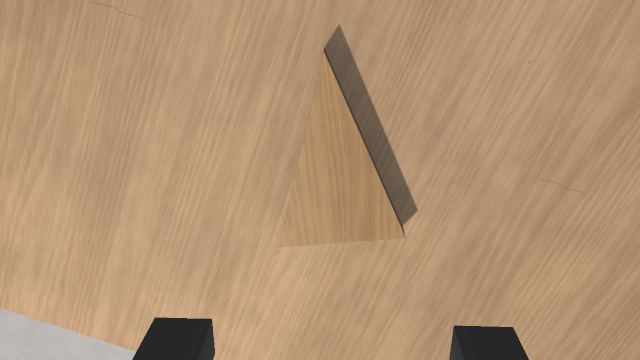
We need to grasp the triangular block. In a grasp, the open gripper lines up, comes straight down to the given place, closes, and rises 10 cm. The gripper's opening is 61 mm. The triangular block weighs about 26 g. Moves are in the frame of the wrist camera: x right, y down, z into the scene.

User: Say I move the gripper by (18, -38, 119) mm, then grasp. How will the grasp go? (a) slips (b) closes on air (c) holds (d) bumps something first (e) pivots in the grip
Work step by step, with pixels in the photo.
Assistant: Open fingertips: (301, 183) and (424, 186)
Their height above the table: 10 mm
Way in: a finger hits the triangular block at (299, 183).
Answer: d

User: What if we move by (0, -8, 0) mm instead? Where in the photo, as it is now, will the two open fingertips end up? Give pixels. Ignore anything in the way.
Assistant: (214, 305) and (450, 311)

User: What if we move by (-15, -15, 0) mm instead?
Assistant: (157, 278) and (393, 284)
